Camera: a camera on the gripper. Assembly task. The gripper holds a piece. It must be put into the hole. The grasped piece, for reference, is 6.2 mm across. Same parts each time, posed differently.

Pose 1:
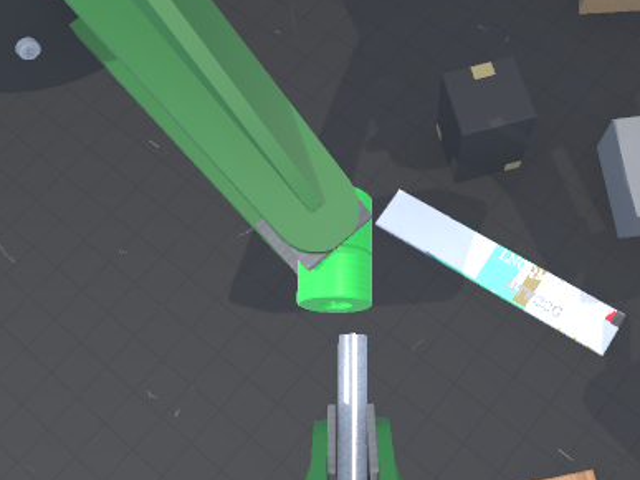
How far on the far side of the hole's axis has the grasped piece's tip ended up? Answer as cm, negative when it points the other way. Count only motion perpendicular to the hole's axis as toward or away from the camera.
0.2
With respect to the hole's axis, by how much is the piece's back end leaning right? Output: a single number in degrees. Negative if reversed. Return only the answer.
0
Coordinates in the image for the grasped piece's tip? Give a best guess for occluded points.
(352, 336)
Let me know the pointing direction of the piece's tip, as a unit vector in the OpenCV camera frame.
[0.00, -0.99, 0.13]

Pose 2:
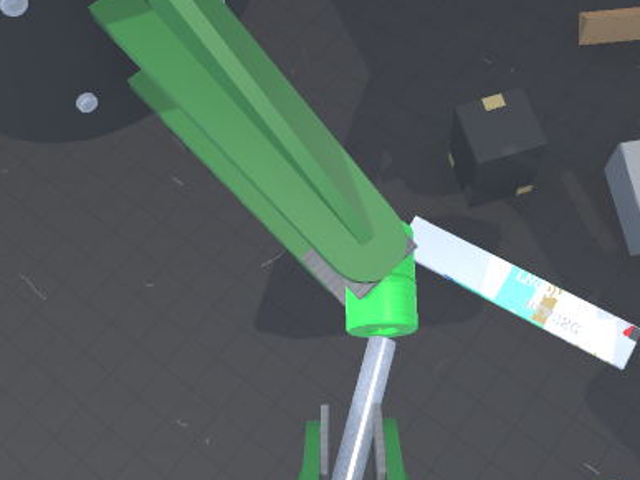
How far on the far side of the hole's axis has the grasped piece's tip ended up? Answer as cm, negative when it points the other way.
0.0
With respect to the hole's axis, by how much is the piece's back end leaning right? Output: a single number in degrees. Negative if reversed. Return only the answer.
-16
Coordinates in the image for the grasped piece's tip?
(382, 341)
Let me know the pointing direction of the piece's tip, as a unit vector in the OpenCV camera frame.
[0.24, -0.93, 0.28]

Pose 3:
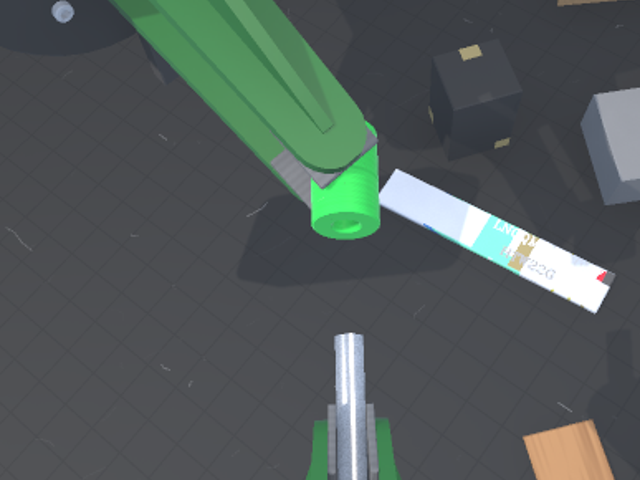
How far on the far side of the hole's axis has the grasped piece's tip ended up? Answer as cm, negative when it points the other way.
-0.3
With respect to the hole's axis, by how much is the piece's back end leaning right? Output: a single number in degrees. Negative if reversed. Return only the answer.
0
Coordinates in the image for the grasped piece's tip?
(349, 336)
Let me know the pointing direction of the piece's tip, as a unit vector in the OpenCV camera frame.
[-0.03, -0.99, 0.17]

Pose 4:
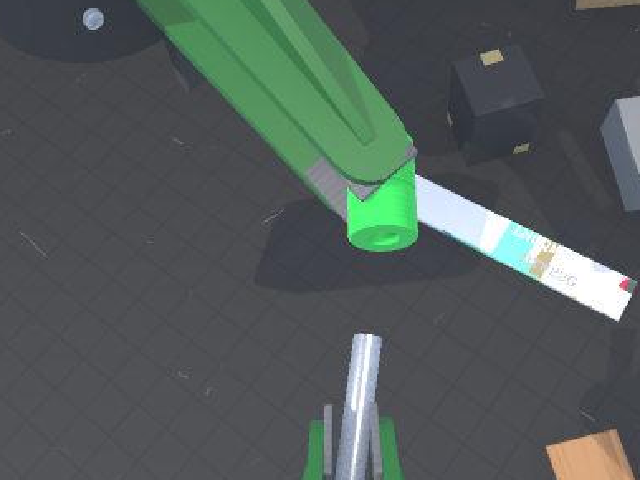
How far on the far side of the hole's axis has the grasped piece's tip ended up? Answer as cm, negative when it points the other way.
-0.2
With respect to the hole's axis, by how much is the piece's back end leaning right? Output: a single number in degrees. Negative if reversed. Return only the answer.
-9
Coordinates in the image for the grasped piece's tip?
(367, 337)
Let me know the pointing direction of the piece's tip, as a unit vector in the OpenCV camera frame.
[0.12, -0.98, 0.15]

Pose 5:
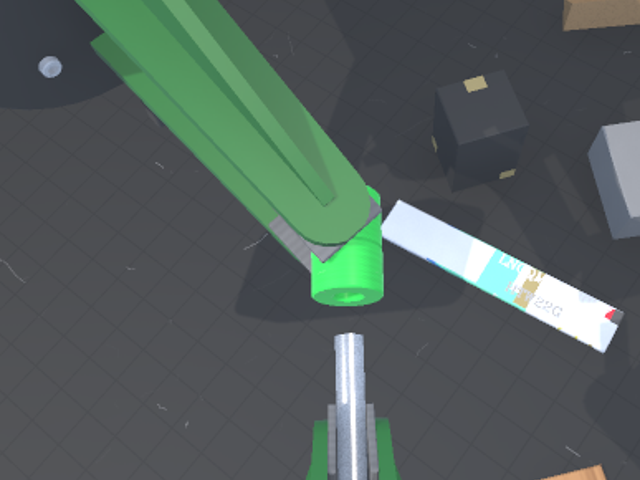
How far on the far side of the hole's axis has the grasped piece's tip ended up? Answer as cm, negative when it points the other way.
0.0
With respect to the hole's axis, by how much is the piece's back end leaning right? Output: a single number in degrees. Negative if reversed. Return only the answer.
0
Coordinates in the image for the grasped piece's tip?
(349, 336)
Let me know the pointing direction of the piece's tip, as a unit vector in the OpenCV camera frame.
[-0.03, -0.99, 0.17]

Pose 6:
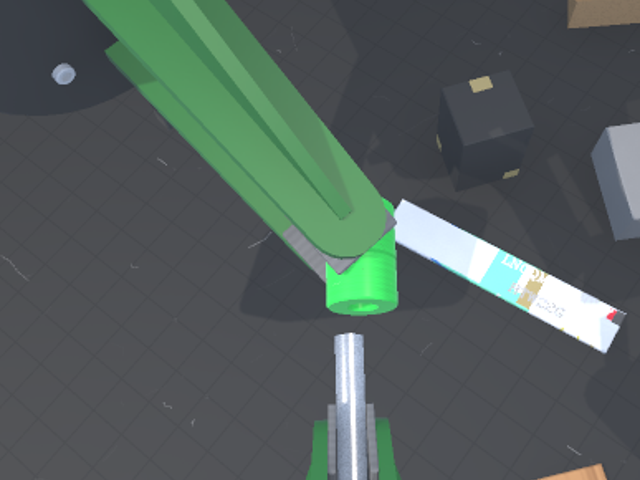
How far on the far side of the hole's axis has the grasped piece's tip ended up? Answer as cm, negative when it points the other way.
-0.2
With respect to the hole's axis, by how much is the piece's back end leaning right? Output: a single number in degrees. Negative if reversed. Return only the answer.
0
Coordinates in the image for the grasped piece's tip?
(349, 336)
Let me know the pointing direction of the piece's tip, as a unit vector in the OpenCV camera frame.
[-0.04, -0.99, 0.16]

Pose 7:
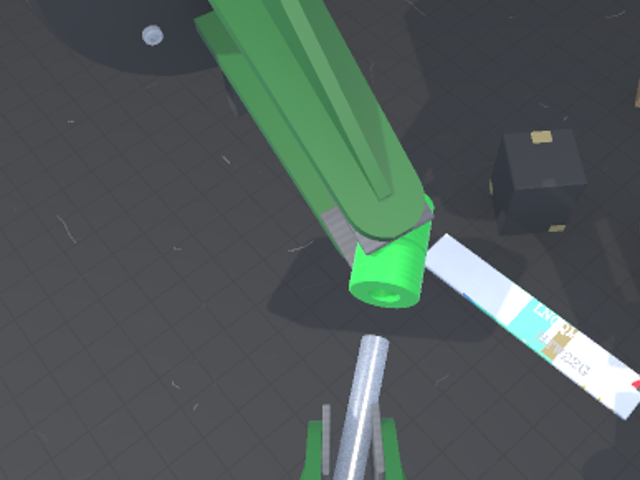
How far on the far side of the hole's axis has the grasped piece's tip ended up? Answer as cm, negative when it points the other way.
0.3
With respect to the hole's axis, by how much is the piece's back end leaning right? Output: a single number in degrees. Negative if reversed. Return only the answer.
-1
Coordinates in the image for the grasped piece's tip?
(375, 340)
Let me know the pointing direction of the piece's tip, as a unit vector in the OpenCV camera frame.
[0.18, -0.94, 0.28]

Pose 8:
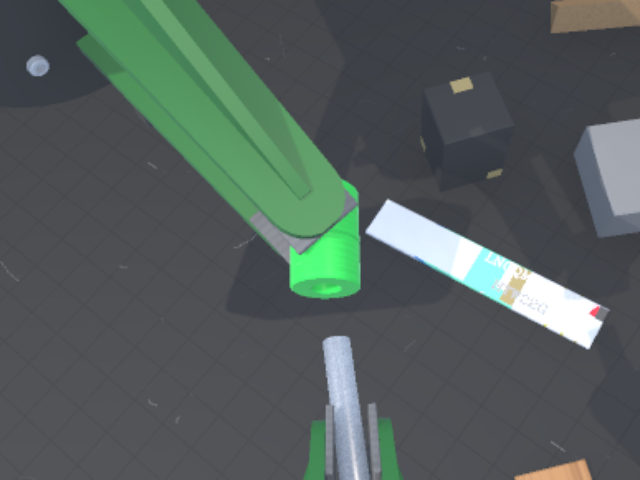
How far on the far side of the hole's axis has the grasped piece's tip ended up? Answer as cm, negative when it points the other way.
0.1
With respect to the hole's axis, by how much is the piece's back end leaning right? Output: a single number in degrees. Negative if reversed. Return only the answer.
6
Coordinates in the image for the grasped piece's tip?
(336, 341)
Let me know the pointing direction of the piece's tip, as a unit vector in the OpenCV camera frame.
[-0.15, -0.93, 0.35]
